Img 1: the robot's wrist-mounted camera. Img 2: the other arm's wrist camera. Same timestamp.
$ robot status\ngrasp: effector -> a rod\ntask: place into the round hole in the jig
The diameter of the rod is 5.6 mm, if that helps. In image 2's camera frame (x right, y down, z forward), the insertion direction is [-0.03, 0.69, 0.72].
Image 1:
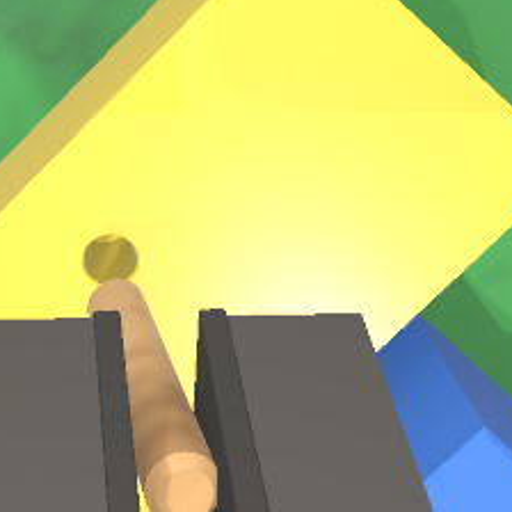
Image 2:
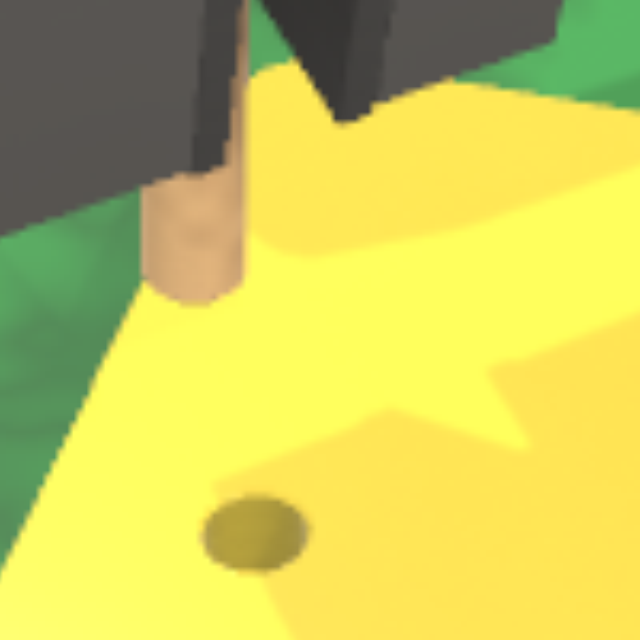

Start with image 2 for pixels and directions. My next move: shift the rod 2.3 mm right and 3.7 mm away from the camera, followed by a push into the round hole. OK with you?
Not yet. That move goes the wrong way. Tilt the rod's tail end 4 degrees left and 6 degrees toward the camera, pivoting on its tip. Shift the rod 2.3 mm right and 3.7 mm toward the camera. Then slide it straight in.
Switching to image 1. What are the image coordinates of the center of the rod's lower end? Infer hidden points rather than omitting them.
[114, 303]
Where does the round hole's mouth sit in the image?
[110, 261]
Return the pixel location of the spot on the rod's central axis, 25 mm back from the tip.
[172, 460]
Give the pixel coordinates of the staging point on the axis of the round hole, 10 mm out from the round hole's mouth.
[116, 309]
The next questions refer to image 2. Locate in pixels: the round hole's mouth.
[254, 530]
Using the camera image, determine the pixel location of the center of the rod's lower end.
[193, 281]
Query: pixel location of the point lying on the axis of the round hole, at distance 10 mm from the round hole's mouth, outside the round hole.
[245, 407]
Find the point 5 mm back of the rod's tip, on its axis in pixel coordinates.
[193, 206]
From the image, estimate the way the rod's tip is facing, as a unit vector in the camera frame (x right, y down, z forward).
[-0.08, 0.76, 0.64]
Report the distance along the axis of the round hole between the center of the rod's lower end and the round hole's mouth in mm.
16.2 mm
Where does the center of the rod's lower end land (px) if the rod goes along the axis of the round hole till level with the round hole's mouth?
[212, 488]
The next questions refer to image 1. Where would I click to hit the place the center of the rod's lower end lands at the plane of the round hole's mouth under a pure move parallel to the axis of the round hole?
[104, 225]
